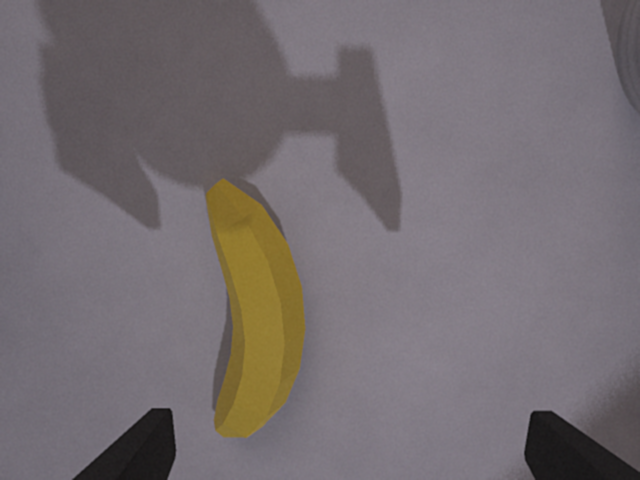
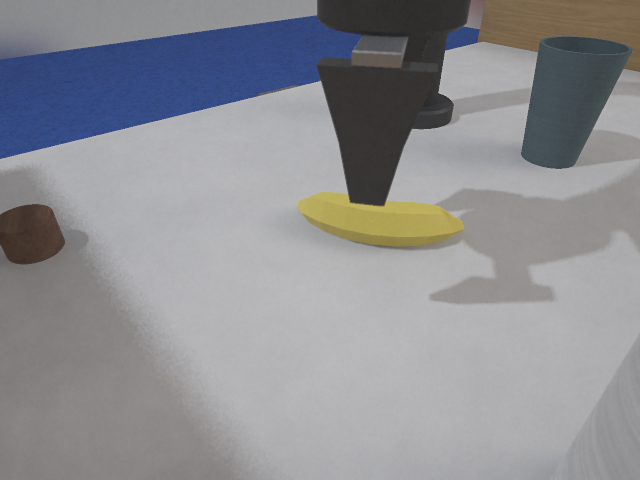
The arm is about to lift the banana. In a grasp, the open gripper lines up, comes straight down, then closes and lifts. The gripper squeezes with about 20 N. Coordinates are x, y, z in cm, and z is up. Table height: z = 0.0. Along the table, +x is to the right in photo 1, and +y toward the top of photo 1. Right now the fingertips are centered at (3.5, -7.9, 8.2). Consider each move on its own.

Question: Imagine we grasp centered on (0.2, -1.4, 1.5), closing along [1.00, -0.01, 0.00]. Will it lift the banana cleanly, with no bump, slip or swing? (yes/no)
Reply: no

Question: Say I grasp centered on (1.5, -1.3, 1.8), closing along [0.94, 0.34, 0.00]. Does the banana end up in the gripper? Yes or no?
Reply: No

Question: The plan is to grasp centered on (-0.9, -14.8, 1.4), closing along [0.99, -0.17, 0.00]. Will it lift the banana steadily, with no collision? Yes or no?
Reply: No

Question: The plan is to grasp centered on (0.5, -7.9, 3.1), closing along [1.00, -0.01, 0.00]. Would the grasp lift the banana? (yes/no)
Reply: no

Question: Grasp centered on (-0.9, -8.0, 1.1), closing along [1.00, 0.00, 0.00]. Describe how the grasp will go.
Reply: It's held firmly, and lifts cleanly.

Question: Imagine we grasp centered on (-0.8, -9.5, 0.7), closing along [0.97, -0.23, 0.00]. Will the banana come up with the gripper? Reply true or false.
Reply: true
